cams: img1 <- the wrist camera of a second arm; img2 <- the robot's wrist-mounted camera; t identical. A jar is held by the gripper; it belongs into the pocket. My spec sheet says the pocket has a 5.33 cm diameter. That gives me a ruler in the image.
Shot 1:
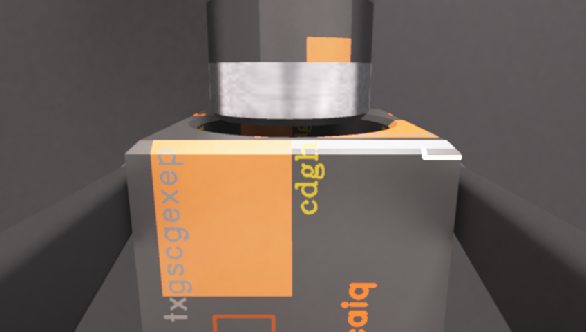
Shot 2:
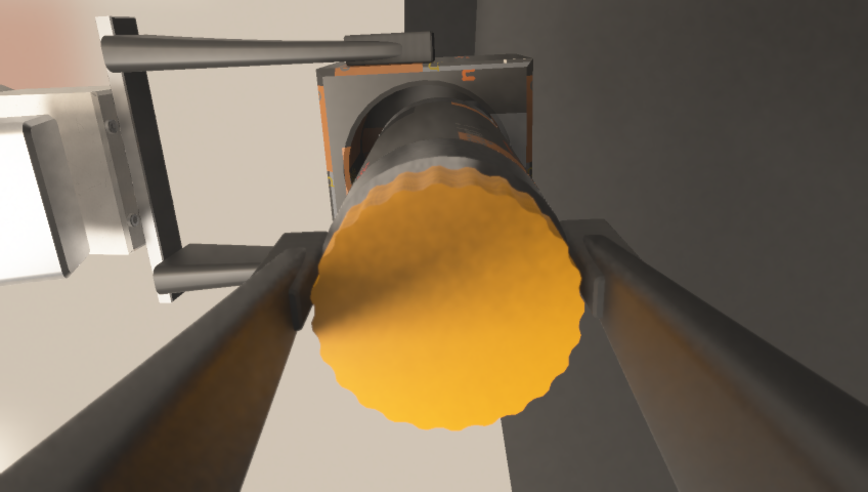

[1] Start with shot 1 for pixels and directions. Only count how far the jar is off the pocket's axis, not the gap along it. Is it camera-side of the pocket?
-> No.
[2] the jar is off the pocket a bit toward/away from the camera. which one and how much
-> away, 4.2 mm
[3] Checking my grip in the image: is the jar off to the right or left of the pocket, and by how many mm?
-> Left, 0.7 mm
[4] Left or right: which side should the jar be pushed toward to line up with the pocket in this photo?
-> right
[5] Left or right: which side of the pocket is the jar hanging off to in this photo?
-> left
